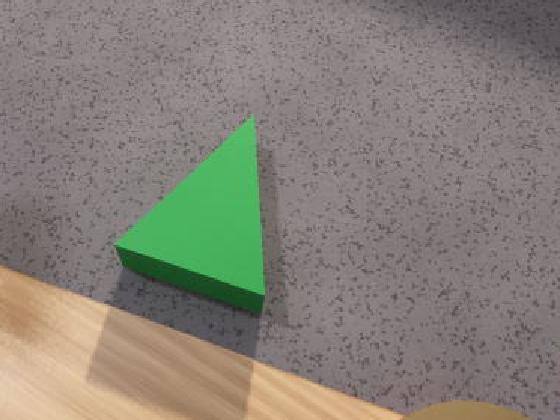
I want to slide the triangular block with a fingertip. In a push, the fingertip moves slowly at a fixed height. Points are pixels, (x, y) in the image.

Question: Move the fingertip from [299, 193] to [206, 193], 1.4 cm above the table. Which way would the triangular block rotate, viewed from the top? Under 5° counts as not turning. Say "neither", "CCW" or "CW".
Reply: CCW
